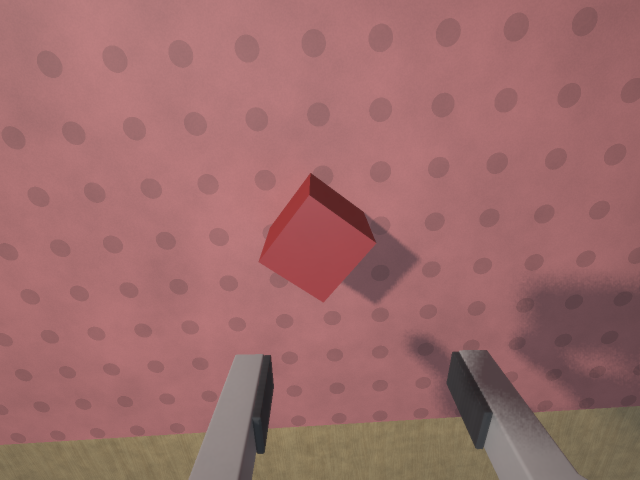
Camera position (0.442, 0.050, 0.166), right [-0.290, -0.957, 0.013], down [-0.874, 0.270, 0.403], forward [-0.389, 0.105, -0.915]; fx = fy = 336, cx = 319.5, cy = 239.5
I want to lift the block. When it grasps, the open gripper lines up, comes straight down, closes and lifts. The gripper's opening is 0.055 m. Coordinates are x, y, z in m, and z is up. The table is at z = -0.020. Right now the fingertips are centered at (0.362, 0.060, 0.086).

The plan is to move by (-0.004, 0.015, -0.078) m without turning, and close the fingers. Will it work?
No.
